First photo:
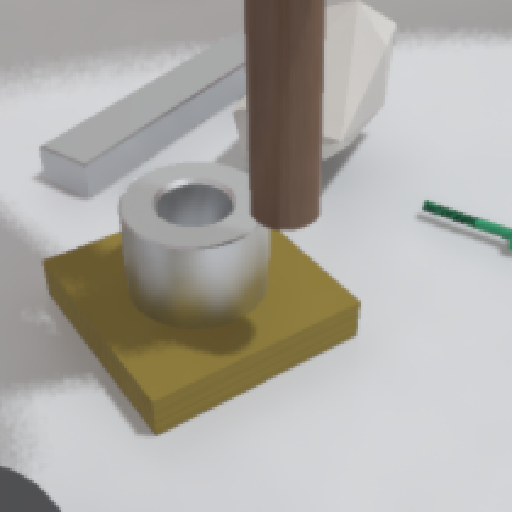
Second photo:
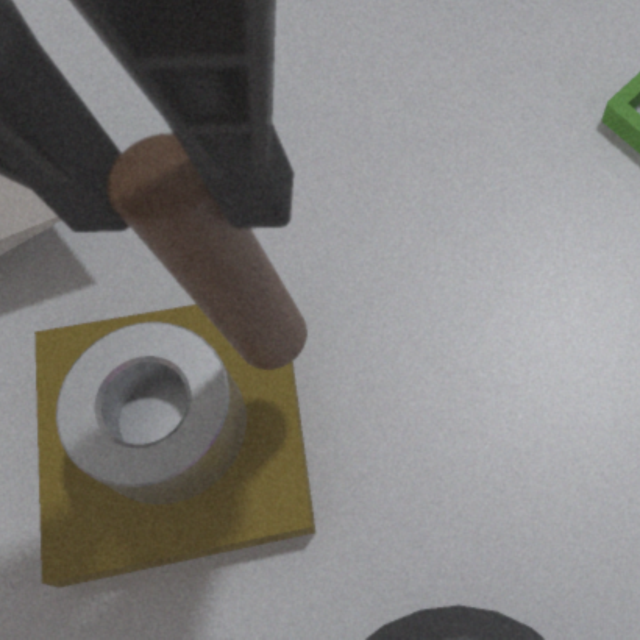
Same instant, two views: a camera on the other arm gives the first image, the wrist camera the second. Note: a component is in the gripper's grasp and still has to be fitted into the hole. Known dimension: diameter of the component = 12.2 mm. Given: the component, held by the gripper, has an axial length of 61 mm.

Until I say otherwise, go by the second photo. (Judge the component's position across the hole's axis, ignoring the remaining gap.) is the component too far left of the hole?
no

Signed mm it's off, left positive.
-22.8 mm

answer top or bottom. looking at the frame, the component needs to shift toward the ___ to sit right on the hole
bottom

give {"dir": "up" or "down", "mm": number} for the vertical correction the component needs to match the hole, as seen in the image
{"dir": "down", "mm": 9.3}

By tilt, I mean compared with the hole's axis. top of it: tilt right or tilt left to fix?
right

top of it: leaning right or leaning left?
left

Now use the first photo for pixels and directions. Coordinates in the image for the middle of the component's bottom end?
[285, 213]

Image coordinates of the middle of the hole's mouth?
[194, 201]

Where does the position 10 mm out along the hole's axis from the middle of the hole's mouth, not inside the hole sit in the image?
[192, 158]

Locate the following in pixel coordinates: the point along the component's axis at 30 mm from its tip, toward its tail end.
[284, 45]

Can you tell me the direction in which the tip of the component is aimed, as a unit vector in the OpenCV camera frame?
[0.00, 0.82, 0.57]

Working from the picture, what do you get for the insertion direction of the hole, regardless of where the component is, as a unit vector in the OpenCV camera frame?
[-0.03, 0.77, 0.64]

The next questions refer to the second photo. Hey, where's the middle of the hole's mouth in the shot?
[143, 401]

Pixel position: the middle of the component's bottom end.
[272, 336]

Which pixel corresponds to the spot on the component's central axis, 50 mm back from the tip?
[185, 214]

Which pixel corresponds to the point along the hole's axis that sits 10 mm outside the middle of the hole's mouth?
[128, 386]

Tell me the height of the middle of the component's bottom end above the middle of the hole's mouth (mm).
10.2 mm

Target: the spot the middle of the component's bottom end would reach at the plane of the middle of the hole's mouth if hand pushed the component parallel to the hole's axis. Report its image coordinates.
[279, 353]

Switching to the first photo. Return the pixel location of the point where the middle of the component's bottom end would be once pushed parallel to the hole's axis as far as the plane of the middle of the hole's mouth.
[284, 259]

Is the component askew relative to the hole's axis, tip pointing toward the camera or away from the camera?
Toward

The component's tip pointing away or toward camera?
toward
